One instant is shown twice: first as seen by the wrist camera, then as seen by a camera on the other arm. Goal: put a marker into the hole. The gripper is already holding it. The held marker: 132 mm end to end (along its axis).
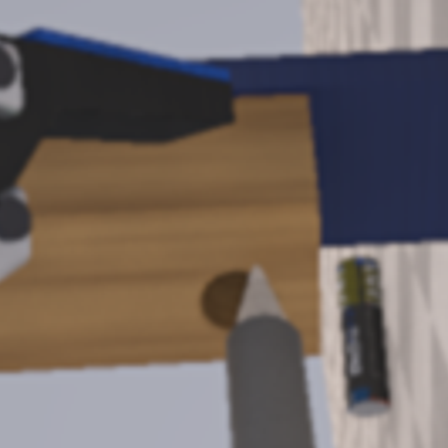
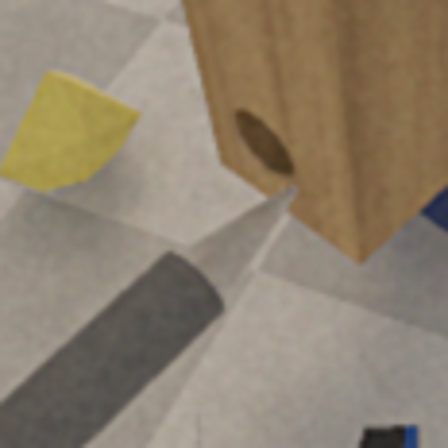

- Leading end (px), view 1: x=256, y=268
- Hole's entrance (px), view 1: x=238, y=304
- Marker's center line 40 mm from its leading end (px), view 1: x=271, y=426
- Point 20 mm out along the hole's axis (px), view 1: x=240, y=382
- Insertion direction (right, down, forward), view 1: [-0.06, -0.70, 0.71]
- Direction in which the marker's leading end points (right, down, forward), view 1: [-0.08, -0.68, 0.73]
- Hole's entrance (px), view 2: x=261, y=145
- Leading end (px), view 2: x=297, y=186
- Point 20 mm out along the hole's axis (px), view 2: x=159, y=229
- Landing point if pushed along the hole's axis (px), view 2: x=299, y=184
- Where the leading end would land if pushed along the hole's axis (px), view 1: x=256, y=267

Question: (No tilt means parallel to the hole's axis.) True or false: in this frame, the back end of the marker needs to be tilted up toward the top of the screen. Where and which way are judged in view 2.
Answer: True

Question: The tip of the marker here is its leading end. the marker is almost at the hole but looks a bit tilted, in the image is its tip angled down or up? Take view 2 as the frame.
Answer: its tip is angled up.

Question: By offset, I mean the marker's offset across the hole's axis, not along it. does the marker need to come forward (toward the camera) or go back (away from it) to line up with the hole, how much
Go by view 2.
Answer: back, 1.1 mm

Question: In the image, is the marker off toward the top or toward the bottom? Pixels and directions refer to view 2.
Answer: Bottom

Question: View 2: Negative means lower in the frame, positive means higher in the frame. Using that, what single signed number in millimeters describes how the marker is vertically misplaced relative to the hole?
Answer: -8.0 mm

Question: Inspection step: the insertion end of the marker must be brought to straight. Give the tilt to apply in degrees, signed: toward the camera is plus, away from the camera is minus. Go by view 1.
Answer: 2°

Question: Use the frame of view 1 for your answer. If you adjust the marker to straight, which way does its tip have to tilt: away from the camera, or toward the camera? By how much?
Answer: Toward the camera, 2 degrees
